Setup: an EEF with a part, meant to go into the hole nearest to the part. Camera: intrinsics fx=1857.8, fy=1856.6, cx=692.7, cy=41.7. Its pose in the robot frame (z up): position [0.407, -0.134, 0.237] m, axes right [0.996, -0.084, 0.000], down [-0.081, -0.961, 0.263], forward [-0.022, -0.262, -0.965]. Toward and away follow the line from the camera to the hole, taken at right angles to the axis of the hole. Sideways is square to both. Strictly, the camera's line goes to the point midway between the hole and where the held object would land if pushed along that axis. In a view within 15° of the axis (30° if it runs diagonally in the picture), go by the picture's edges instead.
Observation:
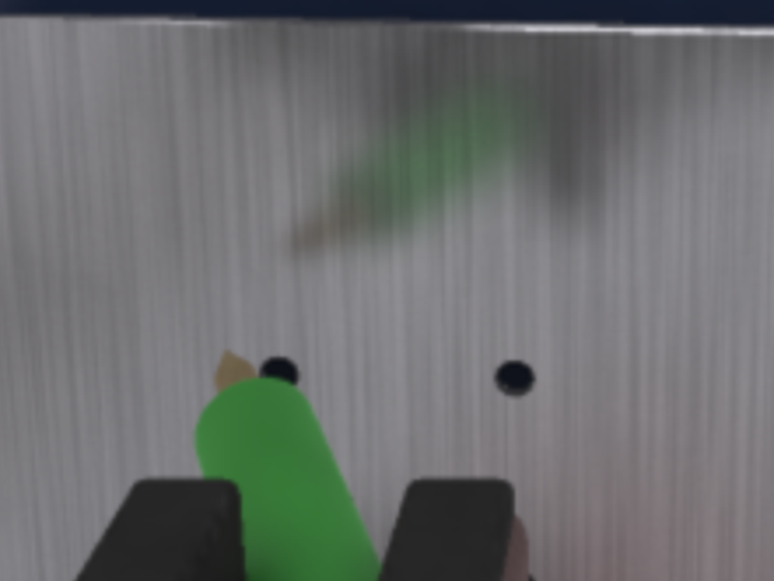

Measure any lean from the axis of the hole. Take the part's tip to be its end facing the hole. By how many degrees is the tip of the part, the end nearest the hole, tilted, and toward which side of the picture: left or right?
19° to the left

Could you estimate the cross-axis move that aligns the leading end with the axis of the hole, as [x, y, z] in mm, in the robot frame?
[1.3, -8.8, 0.0]

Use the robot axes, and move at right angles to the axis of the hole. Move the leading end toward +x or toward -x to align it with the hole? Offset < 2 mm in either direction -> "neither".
neither

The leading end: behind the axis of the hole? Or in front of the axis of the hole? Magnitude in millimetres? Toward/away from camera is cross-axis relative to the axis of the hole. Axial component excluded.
In front, 6.6 mm

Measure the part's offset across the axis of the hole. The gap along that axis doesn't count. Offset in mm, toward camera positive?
6.6 mm

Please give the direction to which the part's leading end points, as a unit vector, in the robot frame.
[-0.37, 0.04, -0.93]
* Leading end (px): (226, 352)
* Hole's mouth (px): (279, 374)
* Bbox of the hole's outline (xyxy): [258, 356, 299, 393]
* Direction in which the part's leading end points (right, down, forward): [-0.37, -0.25, 0.89]
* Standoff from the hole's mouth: 13.1 mm
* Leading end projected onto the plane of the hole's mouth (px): (255, 301)
